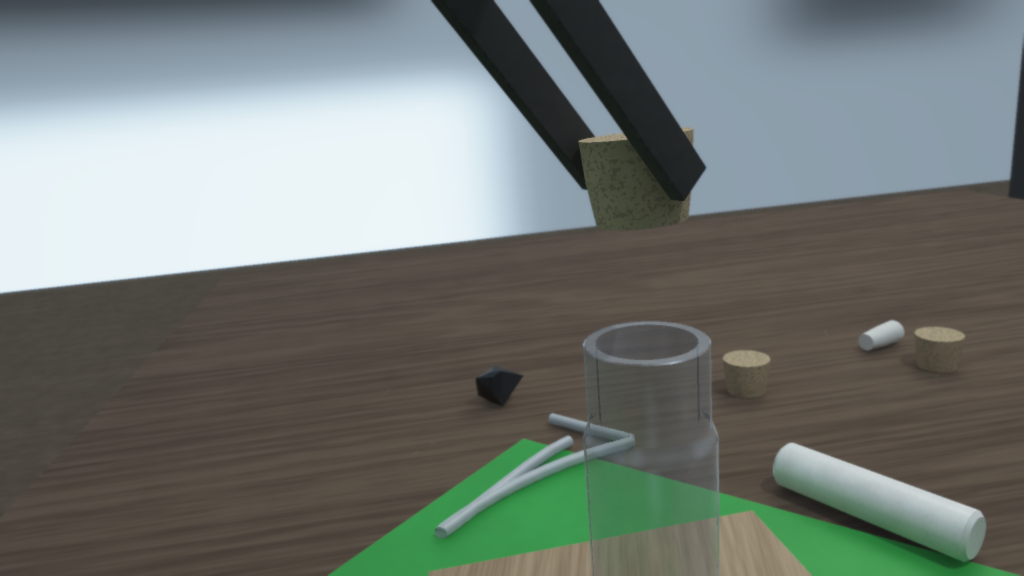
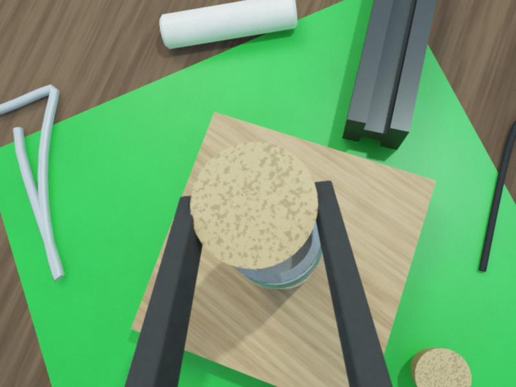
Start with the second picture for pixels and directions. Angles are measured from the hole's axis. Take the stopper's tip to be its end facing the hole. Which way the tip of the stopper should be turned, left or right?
It should be turned to the left.
